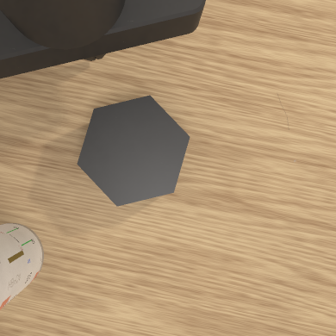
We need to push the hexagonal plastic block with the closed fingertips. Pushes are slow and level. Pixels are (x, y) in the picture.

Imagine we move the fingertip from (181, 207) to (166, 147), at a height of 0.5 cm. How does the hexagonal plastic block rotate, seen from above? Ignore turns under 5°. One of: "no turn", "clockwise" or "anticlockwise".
anticlockwise

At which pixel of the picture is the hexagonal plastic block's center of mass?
(134, 152)
